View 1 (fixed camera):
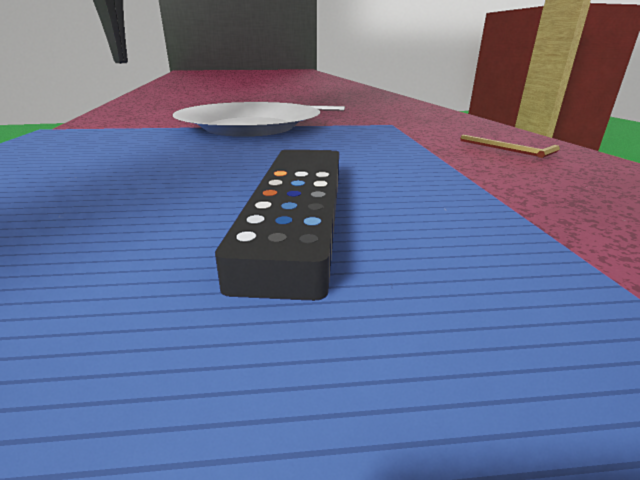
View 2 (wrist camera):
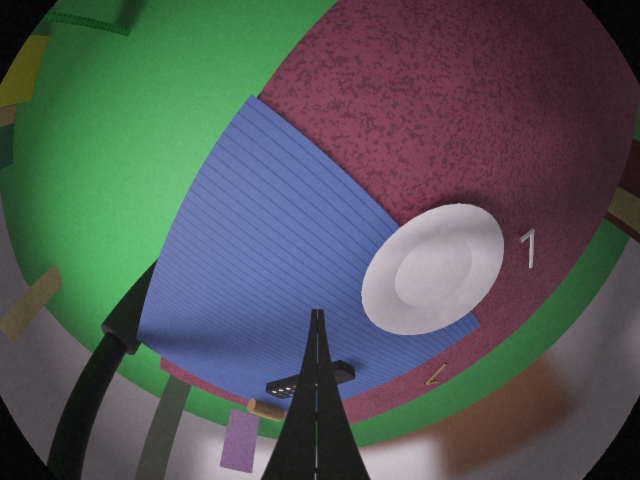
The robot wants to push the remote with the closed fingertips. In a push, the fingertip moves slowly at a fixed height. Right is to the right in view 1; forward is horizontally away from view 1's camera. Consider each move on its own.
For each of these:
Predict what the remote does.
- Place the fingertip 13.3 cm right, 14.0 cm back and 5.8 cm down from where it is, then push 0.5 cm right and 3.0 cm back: It slides along with almost no turn.
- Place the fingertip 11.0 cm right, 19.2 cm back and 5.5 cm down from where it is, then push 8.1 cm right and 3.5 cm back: It slides, and turns counterclockwise by about 35° (seen from above).
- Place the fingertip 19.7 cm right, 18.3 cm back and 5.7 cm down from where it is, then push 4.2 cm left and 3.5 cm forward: It slides, and turns counterclockwise by about 20° (seen from above).
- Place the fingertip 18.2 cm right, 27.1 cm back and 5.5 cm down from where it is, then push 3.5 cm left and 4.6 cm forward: It slides, and turns clockwise by about 10° (seen from above).
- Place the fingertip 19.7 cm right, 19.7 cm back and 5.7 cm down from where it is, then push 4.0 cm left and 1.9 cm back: It slides, and turns clockwise by about 15° (seen from above).
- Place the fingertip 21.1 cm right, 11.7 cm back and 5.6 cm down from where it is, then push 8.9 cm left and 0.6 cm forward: It slides, and turns counterclockwise by about 40° (seen from above).
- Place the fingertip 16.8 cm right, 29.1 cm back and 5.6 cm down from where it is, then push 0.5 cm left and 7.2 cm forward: It slides along with almost no turn.
